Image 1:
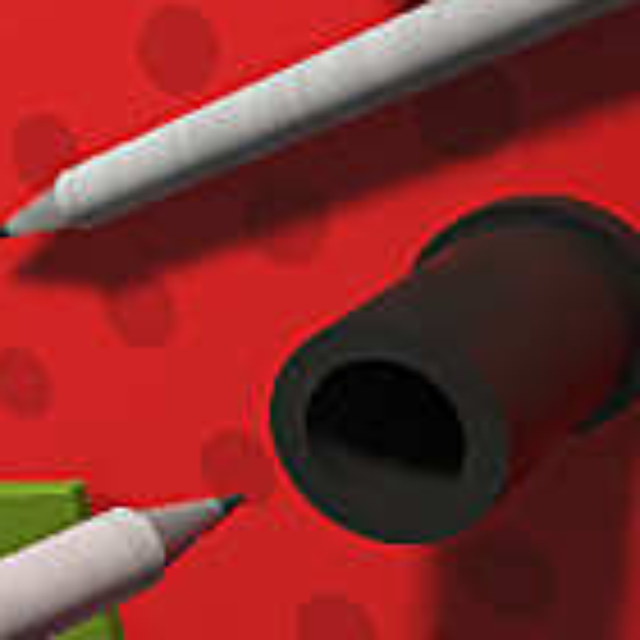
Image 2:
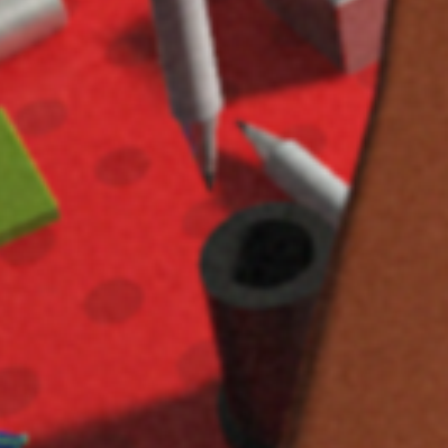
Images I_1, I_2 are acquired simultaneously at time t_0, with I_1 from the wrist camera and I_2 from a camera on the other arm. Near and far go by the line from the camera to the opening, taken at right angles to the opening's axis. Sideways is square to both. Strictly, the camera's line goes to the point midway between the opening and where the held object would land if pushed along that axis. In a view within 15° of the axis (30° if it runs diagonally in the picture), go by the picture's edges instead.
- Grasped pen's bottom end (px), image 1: (240, 497)
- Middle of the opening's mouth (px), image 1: (382, 435)
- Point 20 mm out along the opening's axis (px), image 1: (283, 513)
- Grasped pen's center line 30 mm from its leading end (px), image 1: (29, 596)
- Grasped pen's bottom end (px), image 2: (210, 190)
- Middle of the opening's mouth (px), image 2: (268, 253)
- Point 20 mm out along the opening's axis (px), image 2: (251, 167)
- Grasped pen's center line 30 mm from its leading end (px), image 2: (183, 38)
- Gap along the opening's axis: 6.3 mm
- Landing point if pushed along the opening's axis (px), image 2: (215, 216)
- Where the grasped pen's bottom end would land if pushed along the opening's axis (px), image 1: (271, 475)

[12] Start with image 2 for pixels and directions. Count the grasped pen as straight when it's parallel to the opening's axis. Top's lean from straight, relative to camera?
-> 10.3° away from the camera.

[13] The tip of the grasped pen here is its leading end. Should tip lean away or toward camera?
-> away

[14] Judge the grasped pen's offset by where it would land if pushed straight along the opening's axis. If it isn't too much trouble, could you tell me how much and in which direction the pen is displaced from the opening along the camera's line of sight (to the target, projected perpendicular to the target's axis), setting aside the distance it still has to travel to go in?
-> 11.3 mm away from the camera

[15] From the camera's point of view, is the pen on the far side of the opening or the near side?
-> The far side

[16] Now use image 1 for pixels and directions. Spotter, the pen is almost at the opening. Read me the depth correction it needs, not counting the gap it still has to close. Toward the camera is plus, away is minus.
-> +13.0 mm

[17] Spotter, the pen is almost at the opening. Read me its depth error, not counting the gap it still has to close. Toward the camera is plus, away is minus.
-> -13.0 mm
